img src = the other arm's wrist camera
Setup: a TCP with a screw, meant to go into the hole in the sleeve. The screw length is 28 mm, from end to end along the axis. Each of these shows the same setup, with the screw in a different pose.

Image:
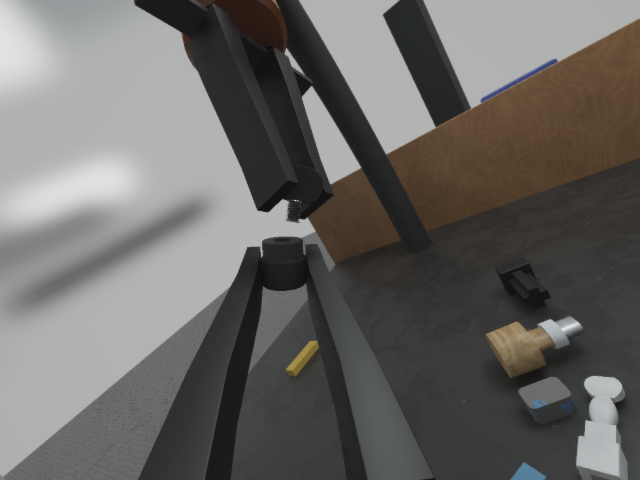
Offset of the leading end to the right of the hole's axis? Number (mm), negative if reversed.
+5
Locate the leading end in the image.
(292, 222)
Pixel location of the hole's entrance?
(282, 239)
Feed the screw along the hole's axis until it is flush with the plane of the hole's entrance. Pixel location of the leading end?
(293, 241)
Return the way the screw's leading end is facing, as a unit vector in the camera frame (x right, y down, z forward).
[-0.15, 0.99, 0.02]

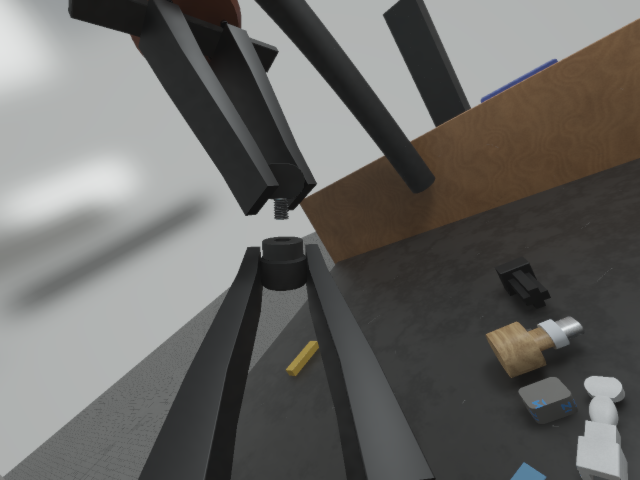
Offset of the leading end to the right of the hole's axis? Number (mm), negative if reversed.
0
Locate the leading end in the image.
(281, 219)
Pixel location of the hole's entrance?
(282, 239)
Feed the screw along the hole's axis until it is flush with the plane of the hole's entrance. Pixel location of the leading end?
(282, 239)
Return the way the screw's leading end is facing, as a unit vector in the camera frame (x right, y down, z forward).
[0.02, 0.98, 0.19]

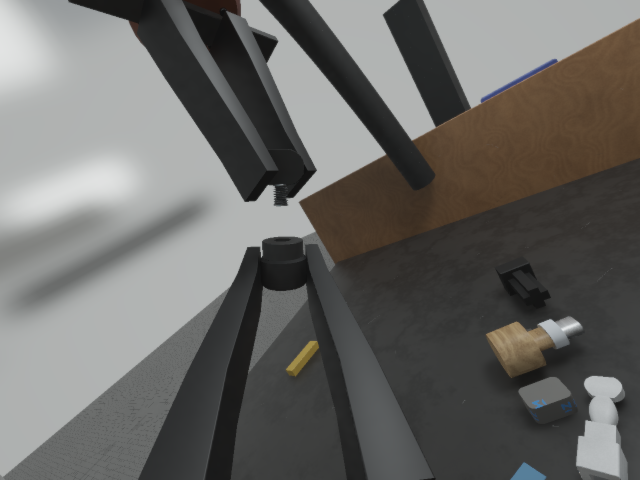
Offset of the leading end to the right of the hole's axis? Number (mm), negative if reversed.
0
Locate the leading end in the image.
(281, 205)
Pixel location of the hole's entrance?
(282, 239)
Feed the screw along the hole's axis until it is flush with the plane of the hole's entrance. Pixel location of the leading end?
(282, 239)
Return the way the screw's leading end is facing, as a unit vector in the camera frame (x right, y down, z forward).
[0.02, 0.98, 0.19]

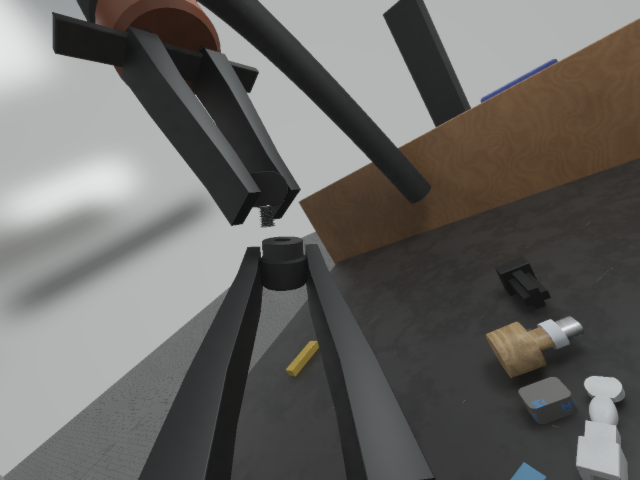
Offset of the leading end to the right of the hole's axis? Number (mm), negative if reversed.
-7
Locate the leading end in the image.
(267, 226)
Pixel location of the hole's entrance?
(282, 239)
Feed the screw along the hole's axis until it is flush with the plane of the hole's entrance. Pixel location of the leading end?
(268, 240)
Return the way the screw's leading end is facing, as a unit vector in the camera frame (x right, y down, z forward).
[0.11, 0.99, 0.12]

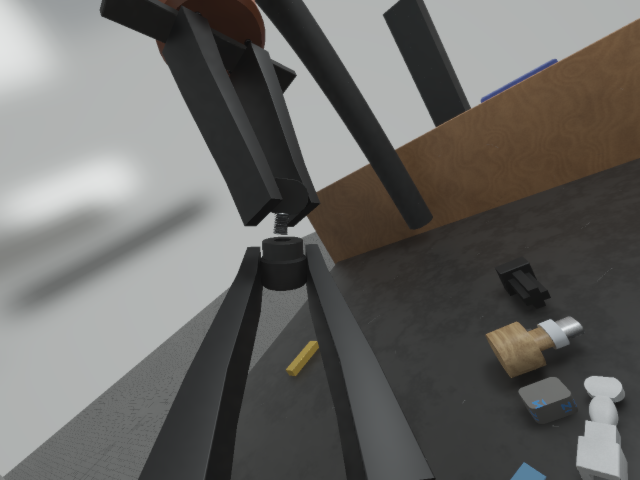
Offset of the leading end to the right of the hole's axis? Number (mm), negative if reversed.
-1
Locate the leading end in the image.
(280, 233)
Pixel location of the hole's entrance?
(282, 239)
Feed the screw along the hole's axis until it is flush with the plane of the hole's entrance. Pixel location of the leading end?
(280, 241)
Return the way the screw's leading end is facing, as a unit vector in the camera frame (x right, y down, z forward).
[-0.10, 0.99, 0.11]

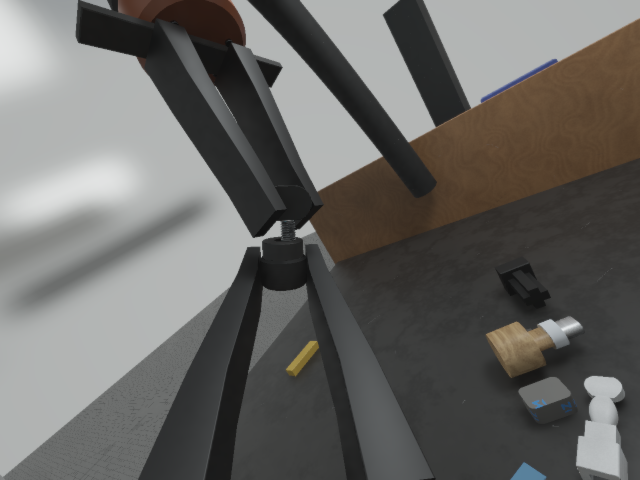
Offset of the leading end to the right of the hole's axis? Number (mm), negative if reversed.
+3
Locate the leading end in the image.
(288, 239)
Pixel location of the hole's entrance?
(282, 239)
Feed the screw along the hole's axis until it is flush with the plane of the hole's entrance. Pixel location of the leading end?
(288, 240)
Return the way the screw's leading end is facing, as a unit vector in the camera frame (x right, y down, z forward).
[0.03, 0.98, 0.19]

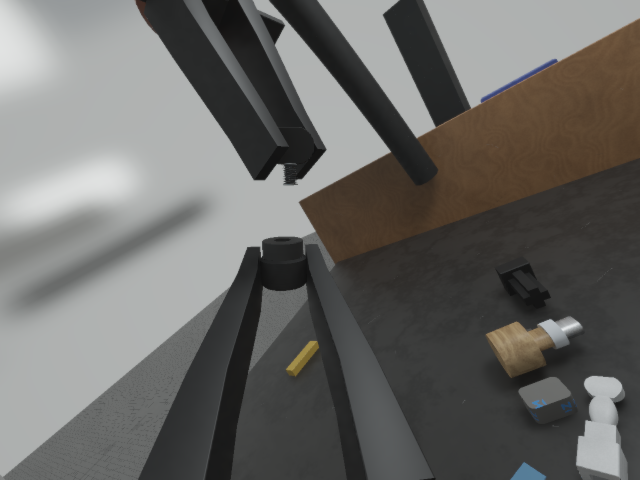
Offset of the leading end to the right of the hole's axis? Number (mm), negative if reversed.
+5
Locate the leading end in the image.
(290, 185)
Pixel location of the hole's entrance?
(282, 239)
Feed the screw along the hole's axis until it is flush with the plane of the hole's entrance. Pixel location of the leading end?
(292, 239)
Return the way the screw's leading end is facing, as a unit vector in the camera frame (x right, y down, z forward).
[0.02, 0.98, 0.19]

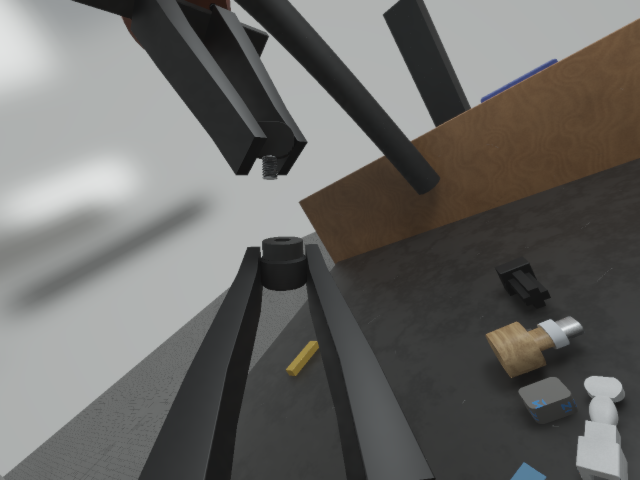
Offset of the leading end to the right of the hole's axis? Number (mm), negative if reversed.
-5
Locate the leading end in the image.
(270, 178)
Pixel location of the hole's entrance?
(282, 239)
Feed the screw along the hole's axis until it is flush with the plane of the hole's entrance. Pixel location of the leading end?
(273, 240)
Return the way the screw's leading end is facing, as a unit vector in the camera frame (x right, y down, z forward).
[0.01, 1.00, 0.04]
